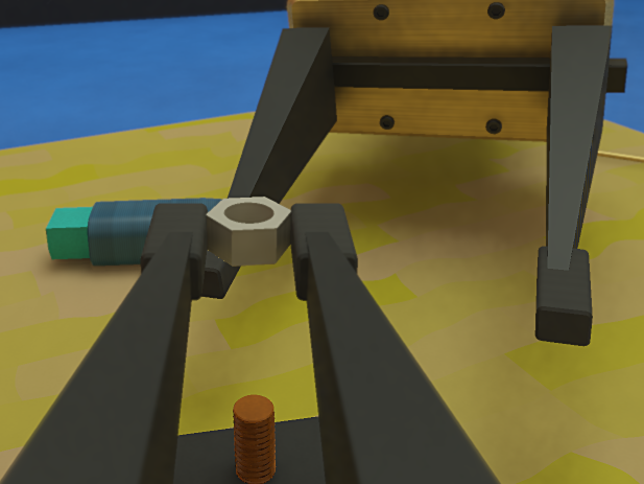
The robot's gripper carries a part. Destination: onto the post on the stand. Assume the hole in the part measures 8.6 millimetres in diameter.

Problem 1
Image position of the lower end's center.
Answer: (248, 248)
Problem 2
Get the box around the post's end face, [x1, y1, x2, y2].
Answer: [233, 394, 273, 420]
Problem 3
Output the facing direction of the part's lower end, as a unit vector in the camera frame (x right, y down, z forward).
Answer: [-0.01, 0.94, 0.33]
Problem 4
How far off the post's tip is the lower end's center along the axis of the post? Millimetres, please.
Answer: 33.2 mm
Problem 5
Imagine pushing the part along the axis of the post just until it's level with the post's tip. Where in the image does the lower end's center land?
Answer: (253, 406)
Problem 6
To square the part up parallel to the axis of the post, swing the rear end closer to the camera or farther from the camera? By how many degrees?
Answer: 0°
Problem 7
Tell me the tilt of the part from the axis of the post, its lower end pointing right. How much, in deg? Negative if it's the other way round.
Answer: -2
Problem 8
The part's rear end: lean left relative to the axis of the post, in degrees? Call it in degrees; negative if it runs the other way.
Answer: -2
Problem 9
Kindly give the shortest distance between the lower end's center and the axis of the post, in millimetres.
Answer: 0.2
